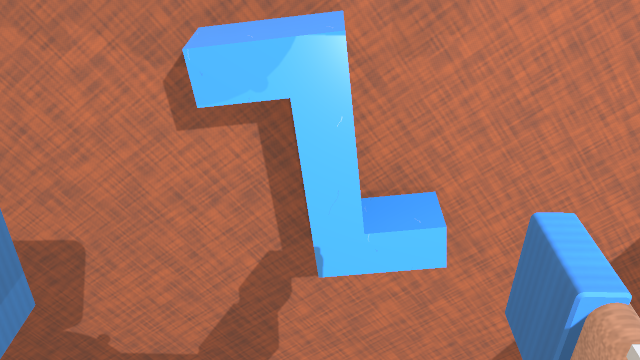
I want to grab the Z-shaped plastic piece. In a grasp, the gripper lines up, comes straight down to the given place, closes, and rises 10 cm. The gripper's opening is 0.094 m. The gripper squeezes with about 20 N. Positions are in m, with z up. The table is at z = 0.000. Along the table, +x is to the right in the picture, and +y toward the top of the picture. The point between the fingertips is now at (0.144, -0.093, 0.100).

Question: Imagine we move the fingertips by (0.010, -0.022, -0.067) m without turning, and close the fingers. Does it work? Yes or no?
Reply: No

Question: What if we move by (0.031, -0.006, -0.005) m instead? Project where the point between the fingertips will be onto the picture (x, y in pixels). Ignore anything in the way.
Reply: (426, 269)

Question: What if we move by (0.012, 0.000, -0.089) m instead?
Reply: (329, 87)

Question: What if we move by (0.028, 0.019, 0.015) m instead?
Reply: (440, 229)
